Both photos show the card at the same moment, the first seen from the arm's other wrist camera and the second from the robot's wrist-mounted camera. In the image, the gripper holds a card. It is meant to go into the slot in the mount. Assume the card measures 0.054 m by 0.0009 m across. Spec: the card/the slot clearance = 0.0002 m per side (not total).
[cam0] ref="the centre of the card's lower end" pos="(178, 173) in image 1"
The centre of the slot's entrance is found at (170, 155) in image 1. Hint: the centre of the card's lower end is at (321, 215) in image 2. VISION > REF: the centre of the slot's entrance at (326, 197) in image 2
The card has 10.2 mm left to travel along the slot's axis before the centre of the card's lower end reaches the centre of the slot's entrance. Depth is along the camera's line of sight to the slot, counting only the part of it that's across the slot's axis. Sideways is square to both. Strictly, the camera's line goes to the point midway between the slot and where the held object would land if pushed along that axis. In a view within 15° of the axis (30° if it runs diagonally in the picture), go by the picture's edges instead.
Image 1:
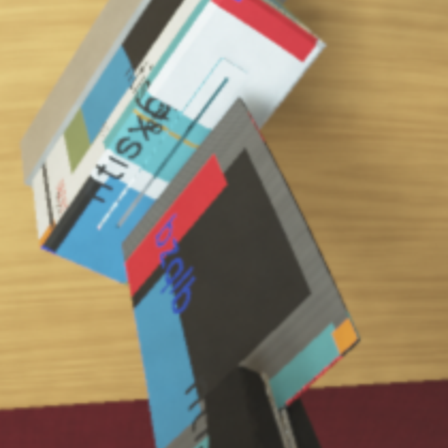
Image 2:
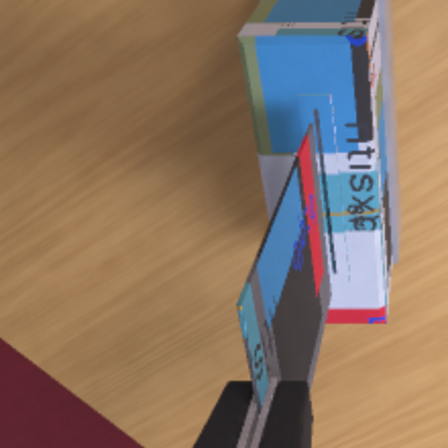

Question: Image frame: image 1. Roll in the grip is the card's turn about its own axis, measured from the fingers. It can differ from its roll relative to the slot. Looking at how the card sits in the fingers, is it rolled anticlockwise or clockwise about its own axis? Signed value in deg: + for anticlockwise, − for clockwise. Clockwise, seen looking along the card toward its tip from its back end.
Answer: 0.0
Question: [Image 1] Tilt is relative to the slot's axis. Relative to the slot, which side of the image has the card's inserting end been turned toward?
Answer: Right
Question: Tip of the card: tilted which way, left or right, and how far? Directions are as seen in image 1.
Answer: 2.3° to the right
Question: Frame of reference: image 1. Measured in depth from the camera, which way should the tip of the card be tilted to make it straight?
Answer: Away from the camera
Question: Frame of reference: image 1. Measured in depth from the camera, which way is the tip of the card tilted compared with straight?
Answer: Toward the camera
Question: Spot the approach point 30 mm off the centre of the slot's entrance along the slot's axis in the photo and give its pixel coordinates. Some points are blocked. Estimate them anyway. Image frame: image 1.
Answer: (194, 214)
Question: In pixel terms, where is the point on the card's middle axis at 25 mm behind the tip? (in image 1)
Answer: (196, 229)
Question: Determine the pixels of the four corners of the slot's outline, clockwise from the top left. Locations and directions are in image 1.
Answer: (223, 79), (227, 81), (121, 225), (117, 223)
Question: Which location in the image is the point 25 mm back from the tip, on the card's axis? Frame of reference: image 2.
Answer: (308, 259)
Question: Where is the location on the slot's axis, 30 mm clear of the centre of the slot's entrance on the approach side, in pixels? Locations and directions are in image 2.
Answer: (312, 253)
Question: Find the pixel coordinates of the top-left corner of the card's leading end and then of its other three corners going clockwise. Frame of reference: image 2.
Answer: (310, 127), (313, 127), (331, 290), (328, 290)
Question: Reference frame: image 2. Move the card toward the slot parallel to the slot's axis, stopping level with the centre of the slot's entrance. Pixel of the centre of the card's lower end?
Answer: (325, 197)
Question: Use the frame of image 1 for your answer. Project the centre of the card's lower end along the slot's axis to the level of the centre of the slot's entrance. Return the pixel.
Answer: (170, 155)
